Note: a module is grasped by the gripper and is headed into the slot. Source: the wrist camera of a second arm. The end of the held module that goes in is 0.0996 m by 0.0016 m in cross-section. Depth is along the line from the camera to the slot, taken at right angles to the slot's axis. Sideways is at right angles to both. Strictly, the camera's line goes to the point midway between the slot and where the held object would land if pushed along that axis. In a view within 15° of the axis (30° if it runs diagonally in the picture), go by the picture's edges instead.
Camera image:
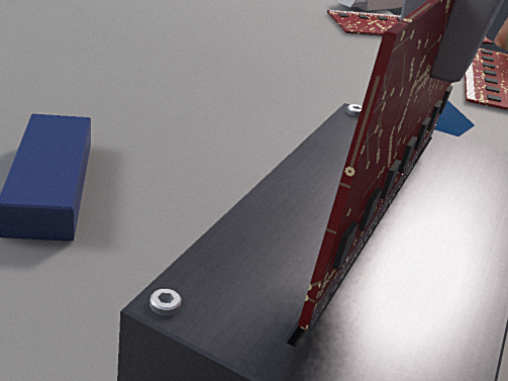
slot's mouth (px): (378, 211)
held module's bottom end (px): (383, 204)
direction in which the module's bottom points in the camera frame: [-0.10, 0.83, 0.56]
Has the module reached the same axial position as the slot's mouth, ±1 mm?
yes
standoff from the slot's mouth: 1.0 mm
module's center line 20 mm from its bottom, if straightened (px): (411, 124)
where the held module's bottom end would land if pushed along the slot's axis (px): (381, 208)
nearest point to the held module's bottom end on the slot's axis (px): (379, 208)
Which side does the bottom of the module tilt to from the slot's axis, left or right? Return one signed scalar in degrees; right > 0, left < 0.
0
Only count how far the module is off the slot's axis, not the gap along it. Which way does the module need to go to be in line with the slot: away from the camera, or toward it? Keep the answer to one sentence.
It needs to go toward the camera.
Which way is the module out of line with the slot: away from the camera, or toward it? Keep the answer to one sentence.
It is out of line away from the camera.
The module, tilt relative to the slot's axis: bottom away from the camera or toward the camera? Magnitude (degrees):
1° toward
